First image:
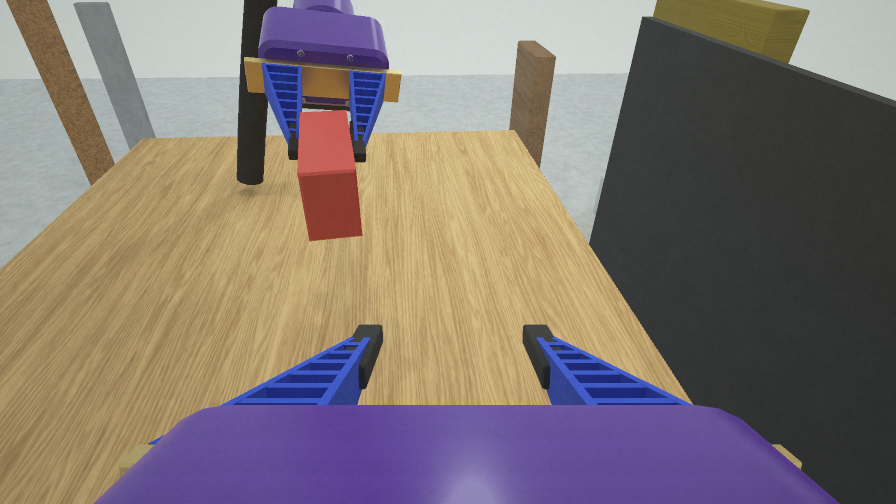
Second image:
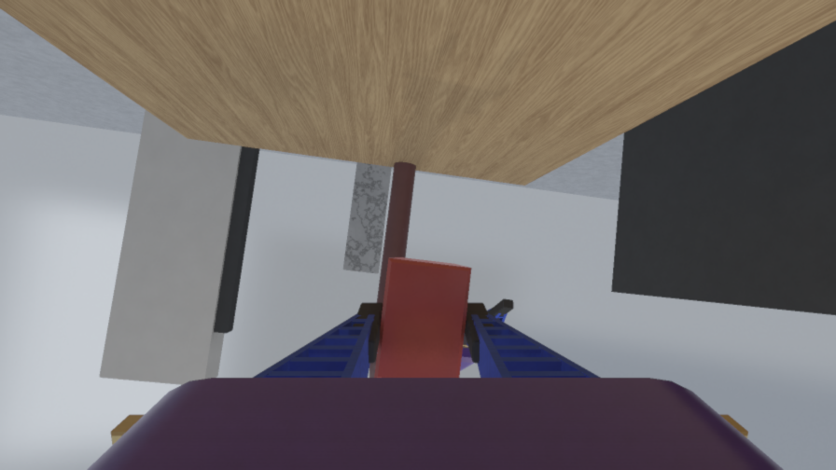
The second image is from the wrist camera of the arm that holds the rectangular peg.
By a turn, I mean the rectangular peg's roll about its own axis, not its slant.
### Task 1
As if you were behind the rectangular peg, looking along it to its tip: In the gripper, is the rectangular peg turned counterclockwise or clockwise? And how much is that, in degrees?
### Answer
7° clockwise
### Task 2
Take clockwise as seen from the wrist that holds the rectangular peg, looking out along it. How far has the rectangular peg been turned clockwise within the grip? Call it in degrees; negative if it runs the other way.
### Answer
+7
